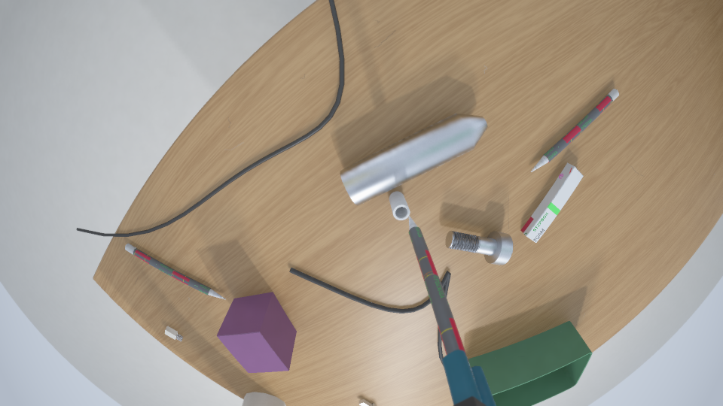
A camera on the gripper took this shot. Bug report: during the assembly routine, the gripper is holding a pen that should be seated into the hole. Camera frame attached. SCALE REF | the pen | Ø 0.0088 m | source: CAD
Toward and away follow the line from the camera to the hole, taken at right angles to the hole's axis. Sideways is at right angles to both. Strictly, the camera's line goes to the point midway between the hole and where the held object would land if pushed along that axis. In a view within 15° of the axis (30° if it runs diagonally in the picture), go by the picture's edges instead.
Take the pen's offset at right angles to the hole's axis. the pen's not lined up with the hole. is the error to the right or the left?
to the right
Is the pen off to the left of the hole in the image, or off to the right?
It's off to the right.
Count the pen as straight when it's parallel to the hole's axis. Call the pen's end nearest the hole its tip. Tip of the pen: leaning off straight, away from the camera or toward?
Toward
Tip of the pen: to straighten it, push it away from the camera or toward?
Away
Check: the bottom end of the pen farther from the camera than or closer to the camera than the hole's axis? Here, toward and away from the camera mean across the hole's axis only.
farther
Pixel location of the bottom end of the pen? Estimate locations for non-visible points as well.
(409, 216)
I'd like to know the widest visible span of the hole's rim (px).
12 px
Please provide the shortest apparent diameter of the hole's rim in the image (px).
11 px
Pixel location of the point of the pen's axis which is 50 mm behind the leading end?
(424, 260)
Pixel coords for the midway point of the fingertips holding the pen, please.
(462, 364)
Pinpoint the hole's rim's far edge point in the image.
(403, 217)
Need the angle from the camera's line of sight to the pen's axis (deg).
35°
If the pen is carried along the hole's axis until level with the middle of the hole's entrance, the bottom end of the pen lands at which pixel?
(408, 215)
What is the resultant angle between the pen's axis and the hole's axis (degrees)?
7°
